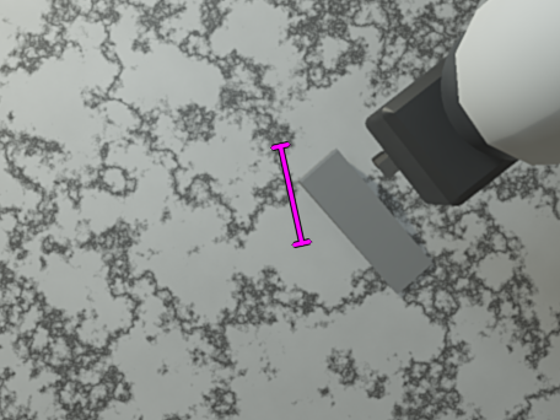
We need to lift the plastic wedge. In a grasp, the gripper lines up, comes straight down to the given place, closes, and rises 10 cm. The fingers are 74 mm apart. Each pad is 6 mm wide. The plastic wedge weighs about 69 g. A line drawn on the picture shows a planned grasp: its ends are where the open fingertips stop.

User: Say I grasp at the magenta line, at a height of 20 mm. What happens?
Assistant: The fingers miss it, and close on air.
